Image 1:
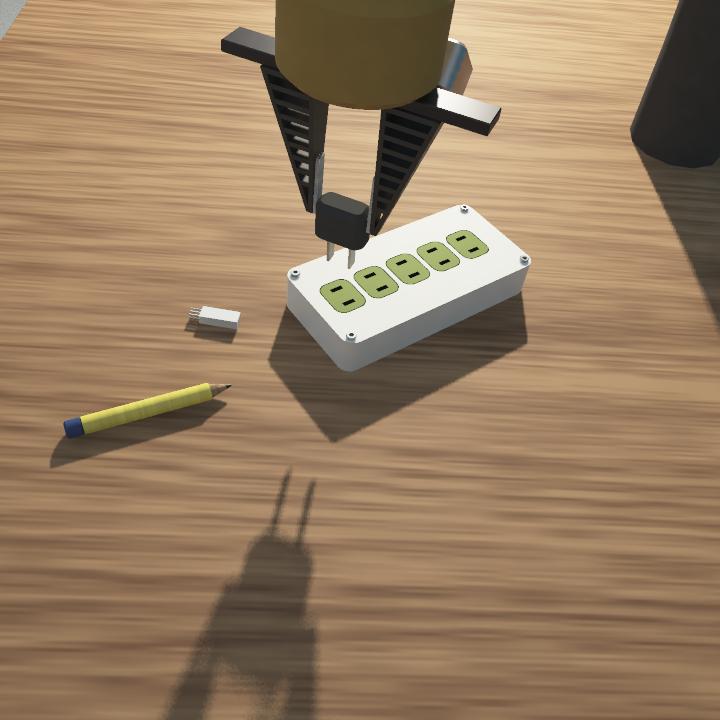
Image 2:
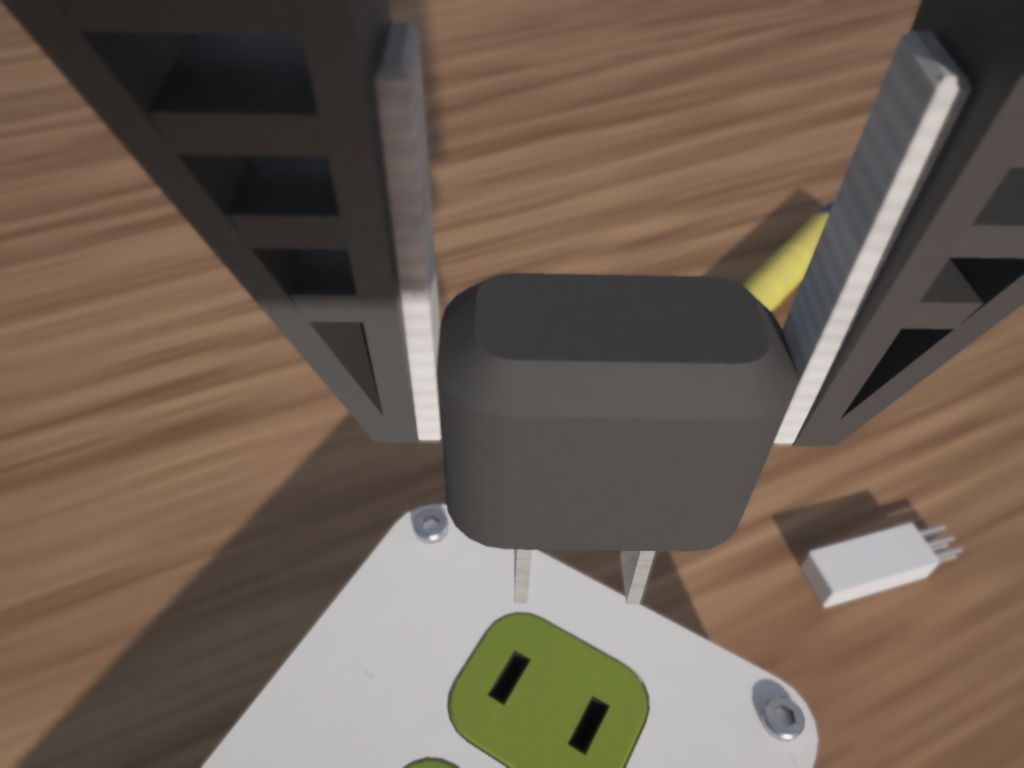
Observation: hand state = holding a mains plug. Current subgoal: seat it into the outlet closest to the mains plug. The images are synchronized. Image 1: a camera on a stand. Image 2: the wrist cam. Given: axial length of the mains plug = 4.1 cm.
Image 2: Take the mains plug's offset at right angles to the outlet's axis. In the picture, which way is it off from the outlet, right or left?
right

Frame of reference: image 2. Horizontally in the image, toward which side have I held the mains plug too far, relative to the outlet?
The right.

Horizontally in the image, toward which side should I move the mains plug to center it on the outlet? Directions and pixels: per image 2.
The left.

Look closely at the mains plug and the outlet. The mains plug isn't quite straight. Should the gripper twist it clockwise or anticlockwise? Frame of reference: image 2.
clockwise

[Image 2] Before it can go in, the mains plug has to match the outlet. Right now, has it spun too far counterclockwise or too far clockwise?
counterclockwise

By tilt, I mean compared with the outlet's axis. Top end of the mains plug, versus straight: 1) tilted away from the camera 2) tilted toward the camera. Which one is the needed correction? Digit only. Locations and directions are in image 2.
2

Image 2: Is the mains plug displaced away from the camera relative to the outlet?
Yes

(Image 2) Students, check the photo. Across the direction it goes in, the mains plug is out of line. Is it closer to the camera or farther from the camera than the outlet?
Farther

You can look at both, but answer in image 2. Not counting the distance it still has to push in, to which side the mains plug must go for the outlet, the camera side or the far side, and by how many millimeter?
To the camera side, 4 mm.
